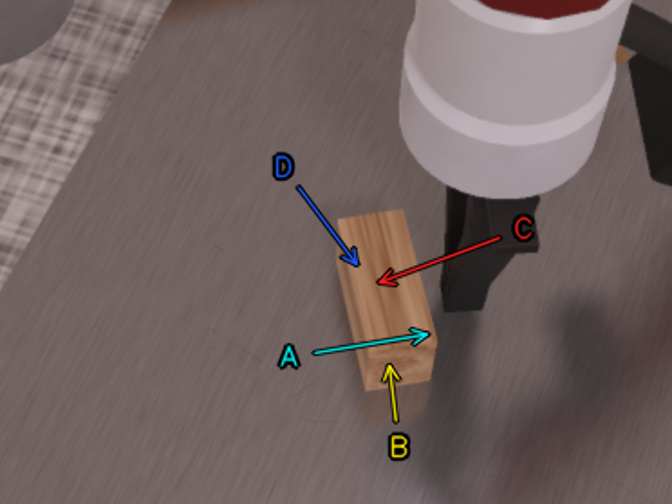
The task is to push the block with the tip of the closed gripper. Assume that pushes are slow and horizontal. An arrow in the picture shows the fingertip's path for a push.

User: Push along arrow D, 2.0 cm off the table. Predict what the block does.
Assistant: It slides along with almost no turn.

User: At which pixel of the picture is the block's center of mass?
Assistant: (384, 300)

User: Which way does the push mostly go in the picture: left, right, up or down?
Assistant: down

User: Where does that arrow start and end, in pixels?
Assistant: From (298, 187) to (356, 264)
